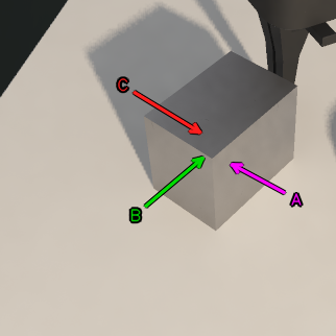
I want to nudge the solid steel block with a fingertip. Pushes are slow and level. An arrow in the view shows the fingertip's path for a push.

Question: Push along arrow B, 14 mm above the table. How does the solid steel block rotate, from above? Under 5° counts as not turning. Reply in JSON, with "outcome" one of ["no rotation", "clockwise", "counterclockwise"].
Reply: {"outcome": "clockwise"}
